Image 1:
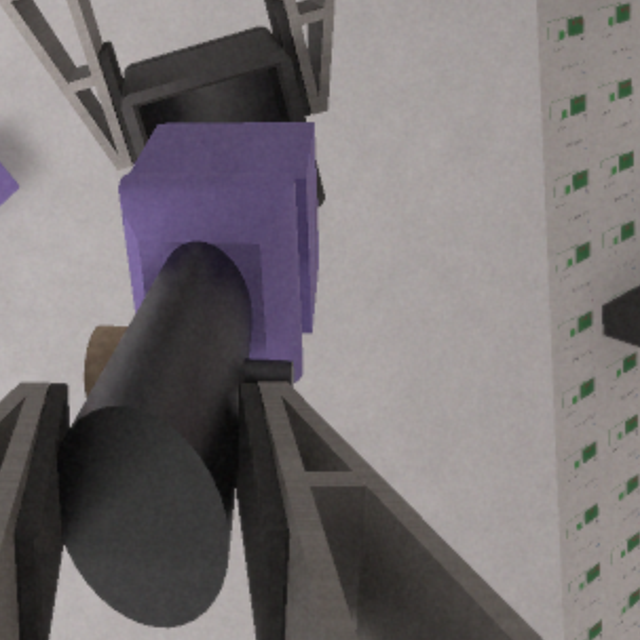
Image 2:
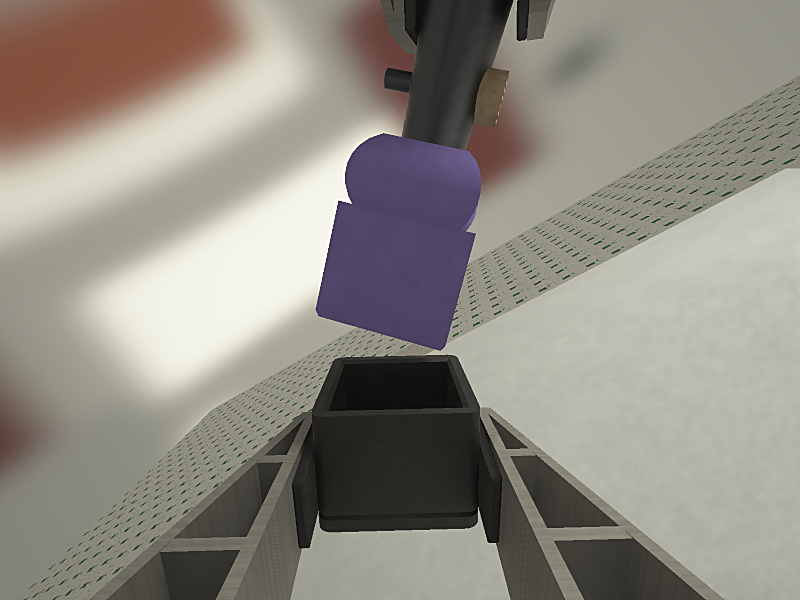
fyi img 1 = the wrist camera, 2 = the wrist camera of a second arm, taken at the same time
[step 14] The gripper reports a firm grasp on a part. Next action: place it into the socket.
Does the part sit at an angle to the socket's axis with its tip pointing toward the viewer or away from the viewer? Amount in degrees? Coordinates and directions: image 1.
1 degree toward
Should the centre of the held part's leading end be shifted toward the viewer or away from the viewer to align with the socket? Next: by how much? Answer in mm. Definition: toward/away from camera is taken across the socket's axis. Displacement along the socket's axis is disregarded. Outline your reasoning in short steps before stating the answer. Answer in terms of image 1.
Image 1: tip at (240, 189), socket at (225, 153)
Image 2: tip at (390, 321), socket at (395, 380)
Let g be the gap along the axis, d the offset away from image 1's camera, and s the offset to the right in image 1
s ≈ 1.0 mm
In image 1 it looks 8.2 mm out along the axis: 0.34 g + 0.94 d - 0.01 s = 8.2
In image 2 it looks 15.6 mm out along the axis: 0.92 g + 0.39 d = 15.6
Solving: g = 15.7 mm, d = 3.1 mm
Final answer: 3.1 mm toward
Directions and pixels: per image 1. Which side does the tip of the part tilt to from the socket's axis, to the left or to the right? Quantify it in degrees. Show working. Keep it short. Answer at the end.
Tip at (240, 189)
50 mm back along its center line: (197, 333)
If it were straight, that would be at (277, 312)
The difference has a component of 83.6 px to the left
At about 6.52 px/mm, that's 83.6 / 6.52 = 12.8 mm
Its tail end leans asin(12.8 / 50) = 15° that way, so its tip points to the right
Final answer: 15 degrees right
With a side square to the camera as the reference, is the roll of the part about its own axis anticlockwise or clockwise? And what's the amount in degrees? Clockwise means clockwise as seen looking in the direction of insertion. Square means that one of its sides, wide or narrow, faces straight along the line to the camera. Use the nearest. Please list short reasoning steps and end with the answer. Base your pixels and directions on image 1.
Across its tip, its midline runs from (171, 189) to (313, 190)
Square to the camera, that would run from (172, 169) to (310, 210)
So it's rolled about 19° anticlockwise
Final answer: 19 degrees anticlockwise
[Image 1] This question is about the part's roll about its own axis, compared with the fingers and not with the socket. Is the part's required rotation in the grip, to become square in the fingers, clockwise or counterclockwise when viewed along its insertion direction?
Clockwise
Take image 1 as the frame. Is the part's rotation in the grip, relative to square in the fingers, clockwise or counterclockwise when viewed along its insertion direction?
Counterclockwise
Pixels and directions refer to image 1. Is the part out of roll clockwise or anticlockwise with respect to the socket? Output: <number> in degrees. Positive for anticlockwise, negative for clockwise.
-11
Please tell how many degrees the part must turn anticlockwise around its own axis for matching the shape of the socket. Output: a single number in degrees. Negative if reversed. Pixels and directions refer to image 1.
11
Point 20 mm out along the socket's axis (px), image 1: (234, 185)
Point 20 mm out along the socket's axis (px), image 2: (393, 307)
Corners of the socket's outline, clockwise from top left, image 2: (344, 361), (446, 358), (464, 405), (327, 409)
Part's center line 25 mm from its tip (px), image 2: (412, 229)
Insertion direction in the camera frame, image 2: [0.02, 0.98, 0.20]
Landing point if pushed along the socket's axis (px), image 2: (392, 375)
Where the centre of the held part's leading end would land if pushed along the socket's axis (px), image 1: (233, 164)
